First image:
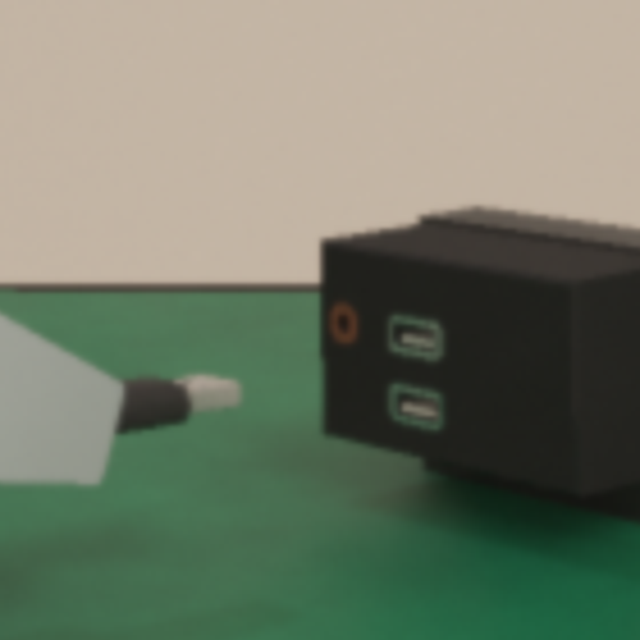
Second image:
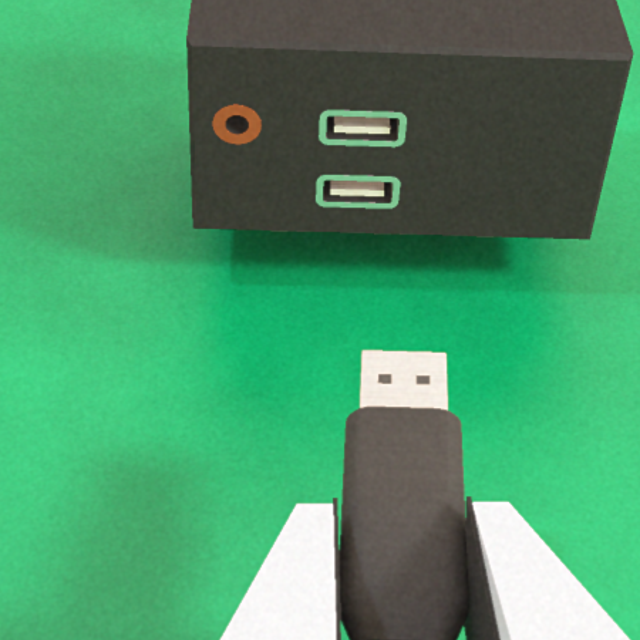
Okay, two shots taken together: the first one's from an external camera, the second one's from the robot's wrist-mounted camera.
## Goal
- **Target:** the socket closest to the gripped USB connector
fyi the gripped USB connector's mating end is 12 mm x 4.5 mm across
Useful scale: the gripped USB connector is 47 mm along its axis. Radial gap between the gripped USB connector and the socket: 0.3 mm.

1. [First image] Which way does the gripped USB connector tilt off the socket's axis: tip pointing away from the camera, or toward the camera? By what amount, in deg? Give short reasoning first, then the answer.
Tip at (221, 390)
20 mm back along its center line: (131, 405)
If it were straight, that would be at (134, 408)
The difference has a component of 3.1 px away from the camera
At about 3.26 px/mm, that's 3.1 / 3.26 = 1.0 mm
Its rear end leans asin(1.0 / 20) = 3° that way, so its tip points toward the camera
So: Toward, 3°
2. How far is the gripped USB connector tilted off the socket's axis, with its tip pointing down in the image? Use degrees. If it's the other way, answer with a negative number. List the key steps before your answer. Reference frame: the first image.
Tip at (221, 390)
20 mm back along its center line: (131, 405)
If it were straight, that would be at (134, 408)
The difference has a component of 3.2 px up in the image
At about 5.58 px/mm, that's 3.2 / 5.58 = 0.6 mm
Its rear end leans asin(0.6 / 20) = 2° that way, so its tip points down in the image
So: 2
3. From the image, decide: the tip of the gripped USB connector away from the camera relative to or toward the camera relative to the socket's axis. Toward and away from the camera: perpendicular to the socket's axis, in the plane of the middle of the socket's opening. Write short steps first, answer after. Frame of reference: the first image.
The first image: tip at (221, 390), socket at (415, 337)
The second image: tip at (403, 361), socket at (362, 128)
Let g be the gap along the axis, d the offset away from the first image's camera, and s the offset downward in the first image
s ≈ 2.7 mm
In the first image it looks 37.1 mm out along the axis: 0.75 g + 0.67 d = 37.1
In the second image it looks 4.3 mm across the axis (right is positive): -0.99 d + 0.17 s = 4.3
Solving: g = 52.9 mm, d = -3.9 mm
So: Toward
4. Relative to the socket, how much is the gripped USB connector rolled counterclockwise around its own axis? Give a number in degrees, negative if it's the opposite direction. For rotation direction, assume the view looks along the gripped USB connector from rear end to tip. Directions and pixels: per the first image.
3
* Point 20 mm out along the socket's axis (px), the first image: (339, 352)
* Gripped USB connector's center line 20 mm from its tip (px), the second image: (403, 470)
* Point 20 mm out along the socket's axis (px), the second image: (366, 203)
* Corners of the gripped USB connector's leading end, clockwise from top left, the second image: (361, 349), (446, 351), (444, 373), (361, 371)
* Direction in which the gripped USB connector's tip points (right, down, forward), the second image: [0.03, -0.65, 0.76]
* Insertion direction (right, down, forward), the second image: [-0.02, -0.67, 0.74]
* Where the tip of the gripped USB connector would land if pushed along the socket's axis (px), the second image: (388, 136)
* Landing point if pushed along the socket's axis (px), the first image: (430, 348)
